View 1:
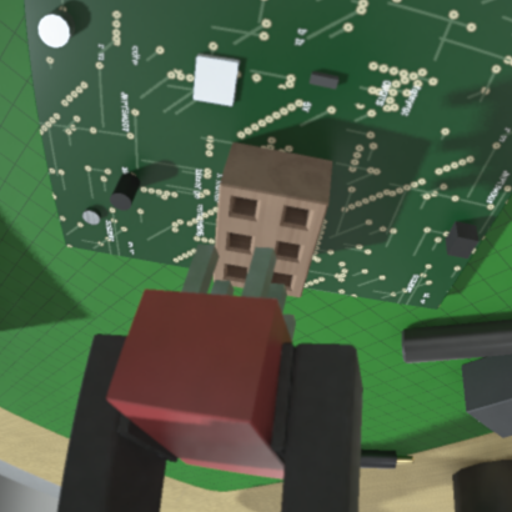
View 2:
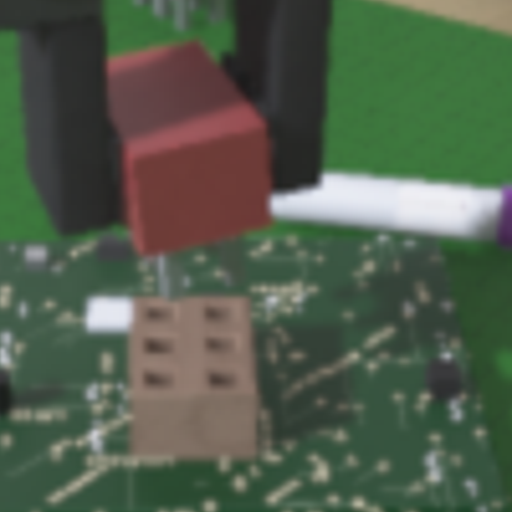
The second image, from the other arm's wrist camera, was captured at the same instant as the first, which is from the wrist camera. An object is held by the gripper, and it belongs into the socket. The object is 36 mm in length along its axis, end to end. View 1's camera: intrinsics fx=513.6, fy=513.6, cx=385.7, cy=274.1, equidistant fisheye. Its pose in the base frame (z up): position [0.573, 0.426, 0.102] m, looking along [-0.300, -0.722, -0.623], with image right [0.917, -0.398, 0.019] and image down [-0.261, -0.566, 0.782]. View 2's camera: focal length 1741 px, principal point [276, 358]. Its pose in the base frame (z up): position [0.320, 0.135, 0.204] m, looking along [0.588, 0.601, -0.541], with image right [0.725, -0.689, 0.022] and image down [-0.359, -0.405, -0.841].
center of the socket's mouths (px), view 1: [264, 247]
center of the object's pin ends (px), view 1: [250, 286]
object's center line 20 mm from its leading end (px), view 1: [228, 371]
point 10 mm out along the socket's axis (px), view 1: [258, 280]
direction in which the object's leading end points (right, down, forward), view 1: [0.08, -0.81, 0.58]
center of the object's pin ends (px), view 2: [184, 255]
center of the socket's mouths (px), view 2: [192, 342]
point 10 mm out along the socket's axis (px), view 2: [191, 298]
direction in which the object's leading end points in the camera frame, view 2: [0.06, 0.79, 0.61]
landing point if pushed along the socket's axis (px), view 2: [184, 326]
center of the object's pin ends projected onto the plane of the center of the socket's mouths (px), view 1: [261, 230]
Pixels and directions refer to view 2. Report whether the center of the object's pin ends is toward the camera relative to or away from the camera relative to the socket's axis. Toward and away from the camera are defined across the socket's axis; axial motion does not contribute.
away
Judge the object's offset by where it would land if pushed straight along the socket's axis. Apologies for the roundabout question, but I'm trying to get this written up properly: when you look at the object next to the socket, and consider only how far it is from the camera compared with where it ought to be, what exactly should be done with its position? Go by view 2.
Move it closer to the camera
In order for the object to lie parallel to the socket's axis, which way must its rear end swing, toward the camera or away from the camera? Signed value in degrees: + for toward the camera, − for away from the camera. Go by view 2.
-4
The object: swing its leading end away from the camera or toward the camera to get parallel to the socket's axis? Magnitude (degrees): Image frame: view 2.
4° toward
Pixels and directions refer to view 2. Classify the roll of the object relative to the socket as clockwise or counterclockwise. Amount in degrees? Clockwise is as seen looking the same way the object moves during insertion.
18° counterclockwise
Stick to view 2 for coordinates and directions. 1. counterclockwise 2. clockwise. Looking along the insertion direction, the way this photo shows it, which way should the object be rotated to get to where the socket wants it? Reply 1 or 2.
2
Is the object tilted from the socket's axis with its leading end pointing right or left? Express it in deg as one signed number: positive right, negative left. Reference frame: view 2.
5
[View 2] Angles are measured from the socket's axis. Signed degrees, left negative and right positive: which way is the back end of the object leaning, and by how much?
-5°
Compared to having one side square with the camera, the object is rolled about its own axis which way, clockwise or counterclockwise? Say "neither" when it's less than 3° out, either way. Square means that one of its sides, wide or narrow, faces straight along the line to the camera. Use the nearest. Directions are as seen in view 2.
counterclockwise
